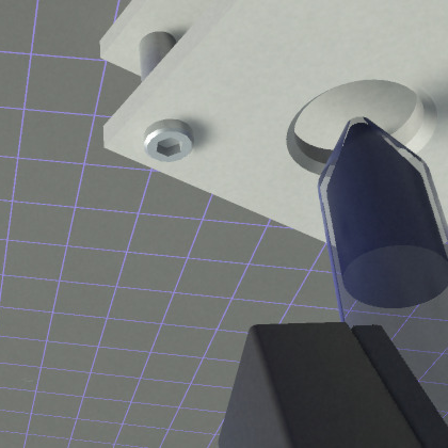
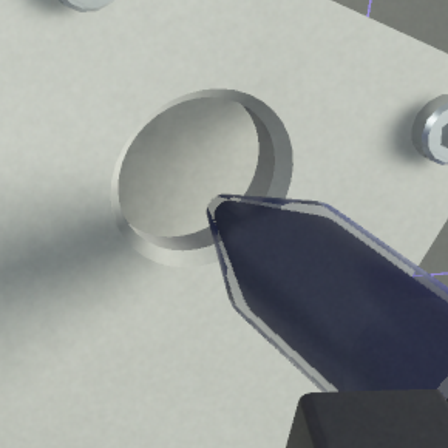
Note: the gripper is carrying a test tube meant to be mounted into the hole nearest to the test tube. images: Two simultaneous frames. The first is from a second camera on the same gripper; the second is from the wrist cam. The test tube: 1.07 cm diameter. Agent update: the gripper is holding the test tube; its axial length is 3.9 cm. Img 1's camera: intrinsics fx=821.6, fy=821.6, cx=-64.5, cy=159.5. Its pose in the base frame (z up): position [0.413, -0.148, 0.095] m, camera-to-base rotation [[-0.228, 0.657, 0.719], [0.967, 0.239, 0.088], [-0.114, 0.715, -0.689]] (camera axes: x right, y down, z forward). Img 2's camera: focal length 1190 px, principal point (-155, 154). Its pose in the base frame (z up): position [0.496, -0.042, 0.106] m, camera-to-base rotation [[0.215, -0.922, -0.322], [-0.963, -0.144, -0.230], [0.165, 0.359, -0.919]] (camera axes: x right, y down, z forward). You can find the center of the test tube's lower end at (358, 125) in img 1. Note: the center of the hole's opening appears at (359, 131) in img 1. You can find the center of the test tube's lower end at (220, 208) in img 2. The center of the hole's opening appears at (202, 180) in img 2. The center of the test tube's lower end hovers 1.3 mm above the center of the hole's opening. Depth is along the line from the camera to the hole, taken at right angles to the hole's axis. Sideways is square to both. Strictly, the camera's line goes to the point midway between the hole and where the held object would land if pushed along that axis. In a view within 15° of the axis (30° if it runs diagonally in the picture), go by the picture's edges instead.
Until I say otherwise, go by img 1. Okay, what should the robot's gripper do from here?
Swing the test tube's rear end 3.2° to the right and 5.5° away from the viewer, pivoting on its tip. Move the test tube 2.4 mm away from the viewer. Then push it straight in.
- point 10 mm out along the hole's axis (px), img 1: (382, 195)
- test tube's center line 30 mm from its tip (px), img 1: (412, 344)
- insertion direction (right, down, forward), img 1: [0.11, -0.72, 0.69]
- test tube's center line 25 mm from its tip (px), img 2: (431, 379)
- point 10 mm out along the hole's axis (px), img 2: (261, 231)
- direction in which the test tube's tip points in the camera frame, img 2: [-0.26, -0.40, 0.88]
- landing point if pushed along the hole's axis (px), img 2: (213, 201)
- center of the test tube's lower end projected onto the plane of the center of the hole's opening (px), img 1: (355, 117)
